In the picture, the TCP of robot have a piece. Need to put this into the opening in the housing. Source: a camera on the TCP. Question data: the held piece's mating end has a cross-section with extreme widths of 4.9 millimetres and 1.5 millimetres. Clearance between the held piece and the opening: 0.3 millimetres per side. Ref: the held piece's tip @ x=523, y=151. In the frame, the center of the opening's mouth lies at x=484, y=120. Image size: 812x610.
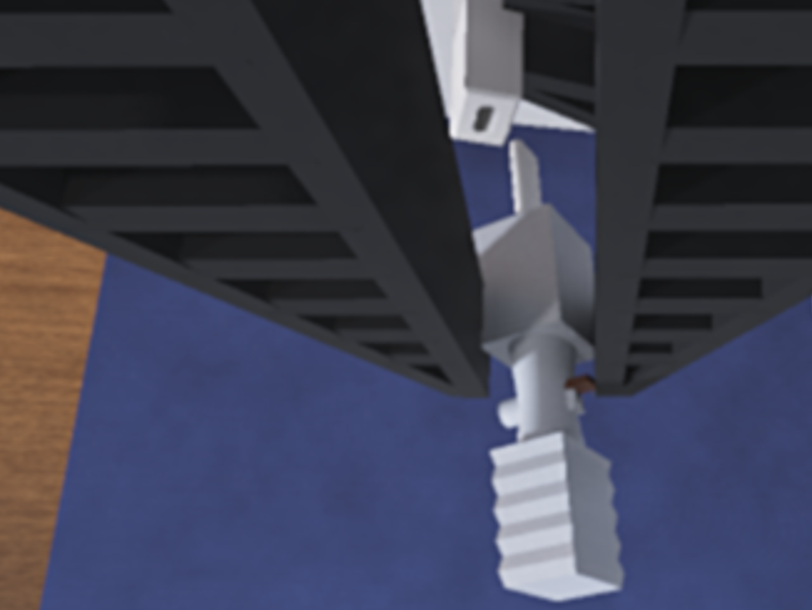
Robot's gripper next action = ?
Swing the piece's back end 5° to the left and 6° away from the viewer, pivoting on its tip. Twist it 41° clockwise, as seen from its back end. Shift the piece 5 mm to the left and 1 mm toward the viewer. Then guide it straight in.
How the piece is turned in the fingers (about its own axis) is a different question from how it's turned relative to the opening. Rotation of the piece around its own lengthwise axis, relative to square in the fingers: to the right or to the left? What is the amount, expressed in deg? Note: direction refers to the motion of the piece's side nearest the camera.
left, 25°
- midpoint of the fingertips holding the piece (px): x=542, y=356
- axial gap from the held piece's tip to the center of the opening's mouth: 3 mm
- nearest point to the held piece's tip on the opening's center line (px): x=484, y=145
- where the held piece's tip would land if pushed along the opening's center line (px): x=523, y=126
